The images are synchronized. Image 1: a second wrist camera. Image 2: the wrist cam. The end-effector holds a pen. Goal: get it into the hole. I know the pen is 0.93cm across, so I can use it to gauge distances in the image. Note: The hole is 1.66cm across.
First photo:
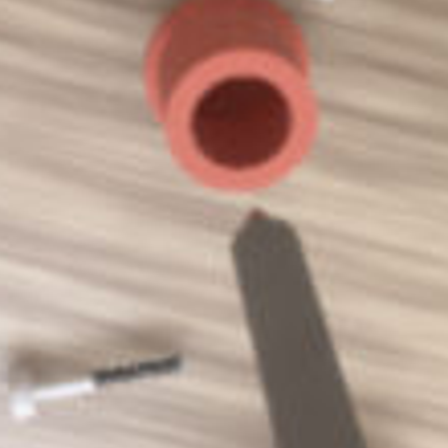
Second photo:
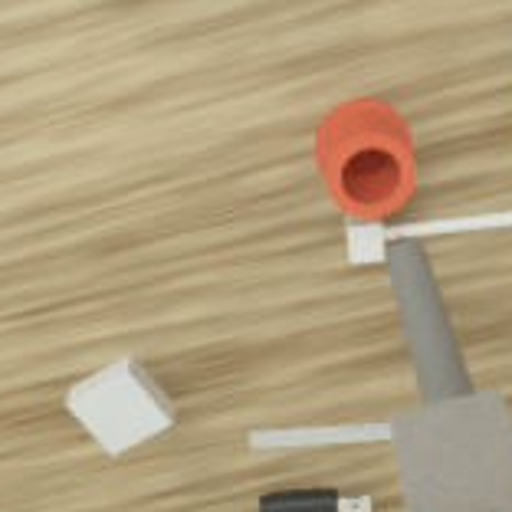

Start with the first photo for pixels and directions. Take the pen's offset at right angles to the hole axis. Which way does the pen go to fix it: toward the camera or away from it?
Away from the camera, 2.8 mm.

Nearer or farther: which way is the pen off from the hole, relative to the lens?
Nearer

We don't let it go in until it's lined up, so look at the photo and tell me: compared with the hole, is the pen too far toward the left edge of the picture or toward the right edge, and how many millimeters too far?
Toward the left edge, 1.6 mm
